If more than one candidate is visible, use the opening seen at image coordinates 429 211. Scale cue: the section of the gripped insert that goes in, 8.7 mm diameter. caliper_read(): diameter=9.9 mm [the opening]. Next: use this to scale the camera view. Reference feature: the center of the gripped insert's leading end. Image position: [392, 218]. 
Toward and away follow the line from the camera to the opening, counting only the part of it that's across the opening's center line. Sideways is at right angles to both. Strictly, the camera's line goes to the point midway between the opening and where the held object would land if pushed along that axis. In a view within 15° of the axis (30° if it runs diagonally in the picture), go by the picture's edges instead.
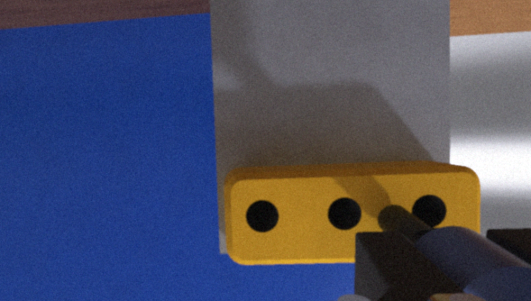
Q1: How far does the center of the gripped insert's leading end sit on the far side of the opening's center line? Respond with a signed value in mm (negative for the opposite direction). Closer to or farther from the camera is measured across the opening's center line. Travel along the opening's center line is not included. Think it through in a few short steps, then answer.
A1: Leading end at [392, 218], opening at [429, 211]
Gap along the axis ≈ 3.2 mm
Pushed straight in, it lands at [388, 216]
Its miss has a component of 34.4 px nearer to the camera
Scale that way ≈ 3.47 px/mm
Offset = 34.4 / 3.47 = 9.9 mm
Answer: -9.9
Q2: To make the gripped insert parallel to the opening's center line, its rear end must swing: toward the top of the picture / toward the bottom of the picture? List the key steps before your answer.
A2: Leading end at [392, 218]
30 mm back along its center line: [444, 263]
If it were straight, that would be at [447, 246]
The difference has a component of 16.2 px toward the bottom of the picture
At about 4.62 px/mm, that's 16.2 / 4.62 = 3.5 mm
Its rear end leans asin(3.5 / 30) = 7° that way, so its leading end points toward the top of the picture
Answer: Up
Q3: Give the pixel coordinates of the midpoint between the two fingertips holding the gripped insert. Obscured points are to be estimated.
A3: [440, 270]
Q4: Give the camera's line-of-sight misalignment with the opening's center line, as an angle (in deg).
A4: 27
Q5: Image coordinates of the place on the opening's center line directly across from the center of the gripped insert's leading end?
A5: [434, 213]
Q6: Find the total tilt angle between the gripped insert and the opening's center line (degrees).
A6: 7
